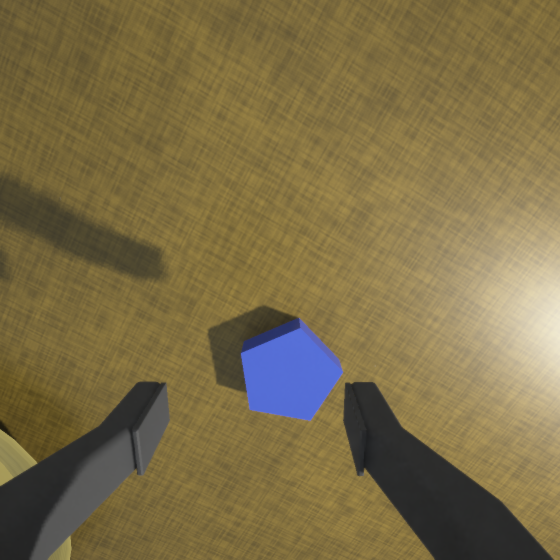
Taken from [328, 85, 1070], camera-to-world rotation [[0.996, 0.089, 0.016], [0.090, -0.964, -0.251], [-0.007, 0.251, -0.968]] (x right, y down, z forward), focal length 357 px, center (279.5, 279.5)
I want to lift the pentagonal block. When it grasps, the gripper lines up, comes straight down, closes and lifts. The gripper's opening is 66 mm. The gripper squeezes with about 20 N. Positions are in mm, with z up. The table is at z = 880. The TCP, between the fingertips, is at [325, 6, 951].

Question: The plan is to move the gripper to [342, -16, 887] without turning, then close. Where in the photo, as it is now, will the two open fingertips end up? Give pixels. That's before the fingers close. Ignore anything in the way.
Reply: [233, 373] and [349, 373]

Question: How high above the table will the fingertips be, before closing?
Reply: 7 mm

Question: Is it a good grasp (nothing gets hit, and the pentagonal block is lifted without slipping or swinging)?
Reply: Yes

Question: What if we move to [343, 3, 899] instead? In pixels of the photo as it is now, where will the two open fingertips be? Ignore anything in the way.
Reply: [233, 350] and [360, 351]

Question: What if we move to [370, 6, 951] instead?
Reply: [288, 411] and [463, 411]
